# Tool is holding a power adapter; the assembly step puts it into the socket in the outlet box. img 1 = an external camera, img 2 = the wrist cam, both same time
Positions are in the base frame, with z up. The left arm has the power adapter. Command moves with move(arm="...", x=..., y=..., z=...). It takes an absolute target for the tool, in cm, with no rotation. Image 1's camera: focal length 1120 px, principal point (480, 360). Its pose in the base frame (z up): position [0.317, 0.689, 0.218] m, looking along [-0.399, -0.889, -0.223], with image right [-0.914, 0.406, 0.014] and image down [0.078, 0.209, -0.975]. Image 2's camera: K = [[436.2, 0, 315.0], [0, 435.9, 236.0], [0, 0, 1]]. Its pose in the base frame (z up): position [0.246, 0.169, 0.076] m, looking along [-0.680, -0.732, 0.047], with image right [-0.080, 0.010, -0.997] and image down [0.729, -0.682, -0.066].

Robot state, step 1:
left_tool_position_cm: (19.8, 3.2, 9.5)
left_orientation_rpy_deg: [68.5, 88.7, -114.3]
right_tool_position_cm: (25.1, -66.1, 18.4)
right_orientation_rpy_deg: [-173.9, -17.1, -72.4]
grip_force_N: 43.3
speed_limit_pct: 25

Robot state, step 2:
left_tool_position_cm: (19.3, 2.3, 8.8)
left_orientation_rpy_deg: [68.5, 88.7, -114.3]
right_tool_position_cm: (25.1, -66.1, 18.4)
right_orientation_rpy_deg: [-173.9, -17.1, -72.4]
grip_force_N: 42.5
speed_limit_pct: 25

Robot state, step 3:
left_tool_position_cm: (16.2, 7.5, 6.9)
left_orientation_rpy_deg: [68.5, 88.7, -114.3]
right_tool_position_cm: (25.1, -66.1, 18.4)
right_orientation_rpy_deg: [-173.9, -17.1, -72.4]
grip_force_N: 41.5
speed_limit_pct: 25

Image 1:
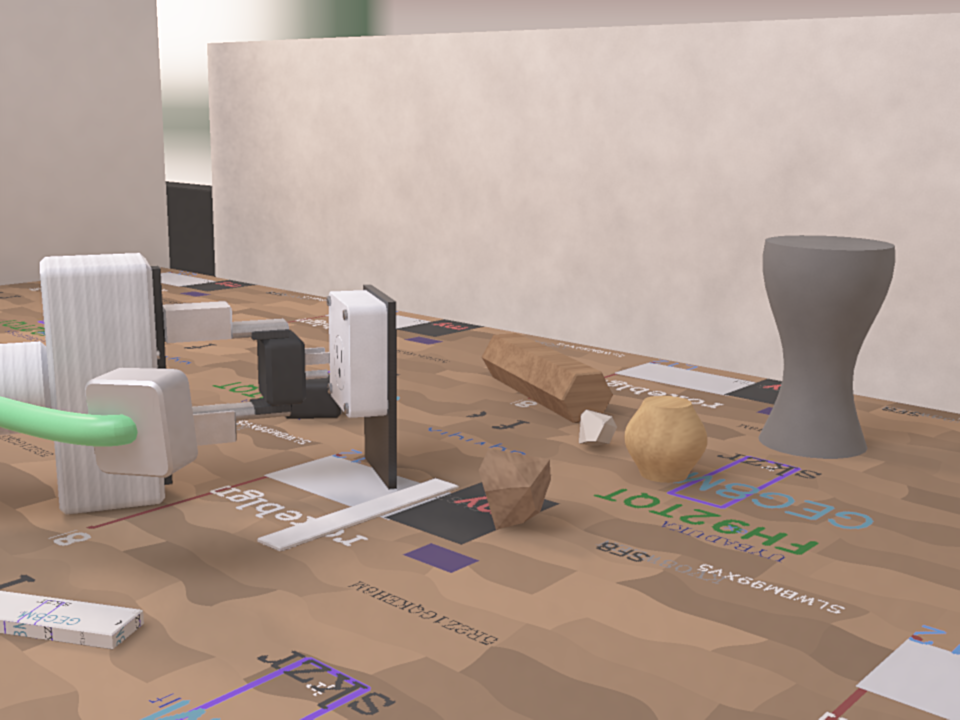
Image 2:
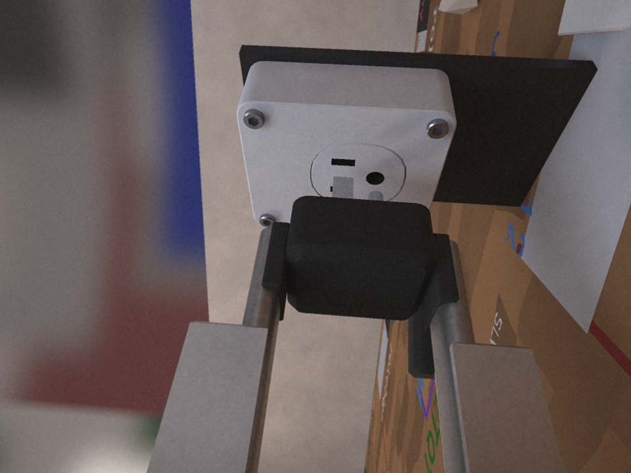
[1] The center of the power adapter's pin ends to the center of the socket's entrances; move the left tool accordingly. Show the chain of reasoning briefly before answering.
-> Now at (16.2, 7.5, 6.9)
Move by (-0.7, 0.1, 0.0)
x: 16.2 - 0.7 = 15.5
y: 7.5 + 0.1 = 7.6
z: 6.9 + 0.0 = 6.9
Final answer: move(arm="left", x=15.5, y=7.6, z=6.9)
